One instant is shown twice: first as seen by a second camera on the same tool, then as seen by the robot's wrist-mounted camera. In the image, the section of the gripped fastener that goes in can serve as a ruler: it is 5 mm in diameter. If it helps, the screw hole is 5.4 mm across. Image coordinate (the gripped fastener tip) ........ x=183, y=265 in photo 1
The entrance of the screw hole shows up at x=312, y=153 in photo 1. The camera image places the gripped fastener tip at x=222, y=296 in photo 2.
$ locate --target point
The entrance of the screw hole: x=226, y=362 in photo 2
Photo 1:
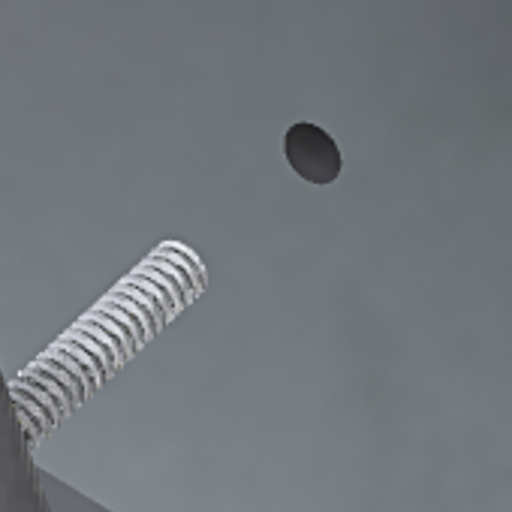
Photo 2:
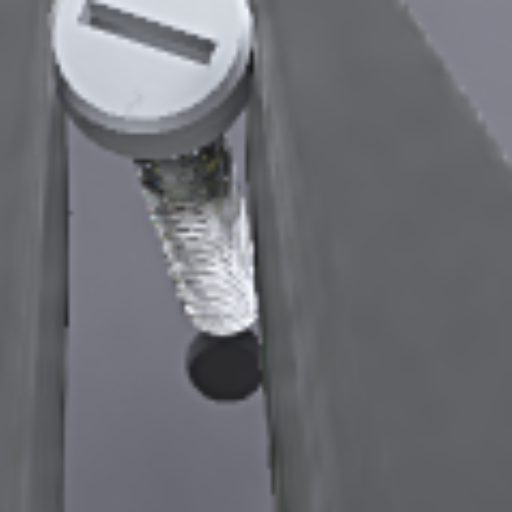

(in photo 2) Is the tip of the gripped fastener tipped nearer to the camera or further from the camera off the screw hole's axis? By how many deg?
Nearer, 1°
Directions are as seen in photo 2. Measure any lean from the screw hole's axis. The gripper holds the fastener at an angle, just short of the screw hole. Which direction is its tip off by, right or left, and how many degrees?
Right, 6 degrees
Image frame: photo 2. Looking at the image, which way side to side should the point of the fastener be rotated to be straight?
Left
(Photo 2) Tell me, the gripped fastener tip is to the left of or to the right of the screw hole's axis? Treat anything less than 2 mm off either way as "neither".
neither
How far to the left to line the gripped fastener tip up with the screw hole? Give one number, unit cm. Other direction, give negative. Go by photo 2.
-0.03
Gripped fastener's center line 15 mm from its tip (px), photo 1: x=53, y=386
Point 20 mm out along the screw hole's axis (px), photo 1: x=149, y=281
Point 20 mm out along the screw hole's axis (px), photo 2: x=229, y=269
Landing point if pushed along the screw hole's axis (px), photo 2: x=221, y=372
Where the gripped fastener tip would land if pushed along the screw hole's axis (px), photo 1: x=320, y=158
